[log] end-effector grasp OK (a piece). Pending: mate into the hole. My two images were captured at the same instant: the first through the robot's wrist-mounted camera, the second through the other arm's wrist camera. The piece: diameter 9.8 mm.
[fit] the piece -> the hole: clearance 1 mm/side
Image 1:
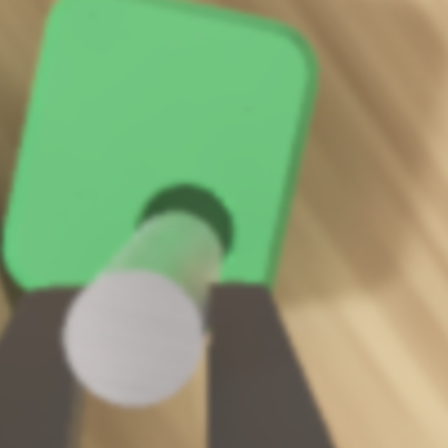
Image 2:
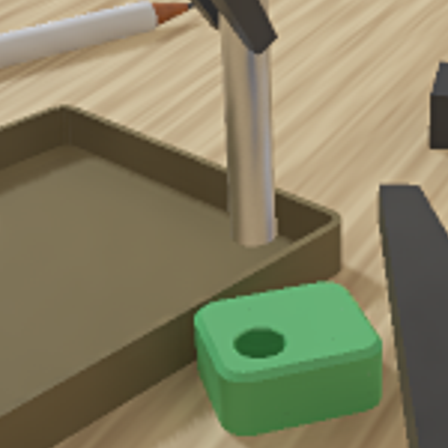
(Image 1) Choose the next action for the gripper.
It's lined up and straight, so guide it straight in.
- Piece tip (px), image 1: (175, 258)
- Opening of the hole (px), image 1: (186, 232)
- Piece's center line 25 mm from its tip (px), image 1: (162, 283)
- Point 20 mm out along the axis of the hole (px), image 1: (179, 246)
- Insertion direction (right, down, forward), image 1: [-0.05, -0.12, 0.99]
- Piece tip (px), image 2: (253, 234)
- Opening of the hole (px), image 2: (260, 342)
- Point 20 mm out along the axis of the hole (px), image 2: (257, 266)
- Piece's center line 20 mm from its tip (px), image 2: (249, 150)
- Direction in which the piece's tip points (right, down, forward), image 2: [0.01, 0.88, 0.47]
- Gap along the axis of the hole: 28 mm
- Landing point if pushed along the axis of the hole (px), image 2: (257, 343)
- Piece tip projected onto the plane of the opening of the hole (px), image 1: (186, 238)
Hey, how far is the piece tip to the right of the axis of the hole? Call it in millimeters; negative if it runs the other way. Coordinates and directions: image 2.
-1
